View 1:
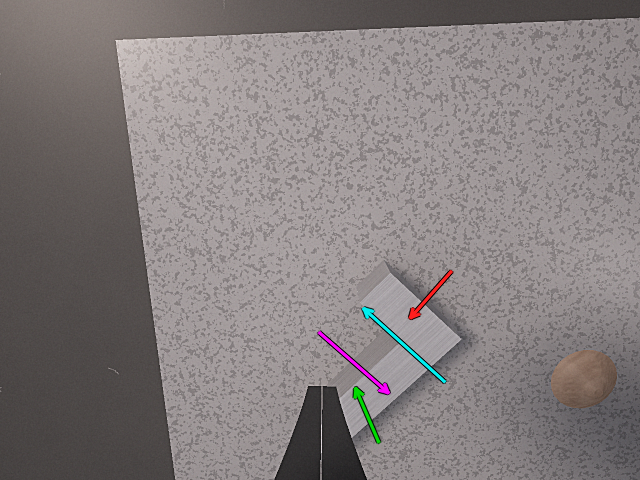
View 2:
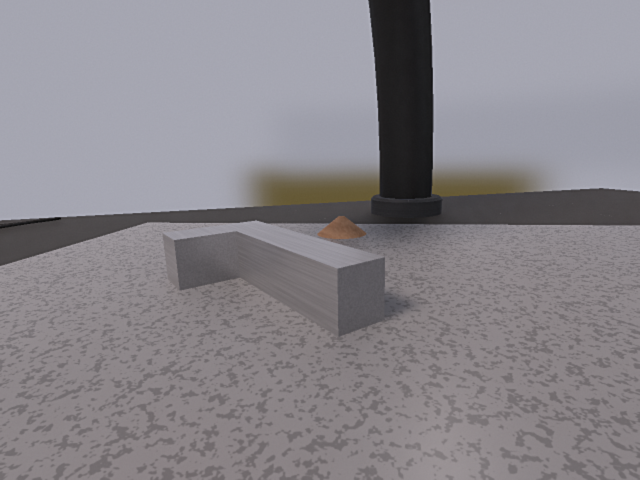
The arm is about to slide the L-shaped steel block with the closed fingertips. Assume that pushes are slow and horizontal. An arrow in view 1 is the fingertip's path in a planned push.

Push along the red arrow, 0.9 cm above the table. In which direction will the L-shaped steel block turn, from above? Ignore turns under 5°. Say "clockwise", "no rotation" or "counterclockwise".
no rotation
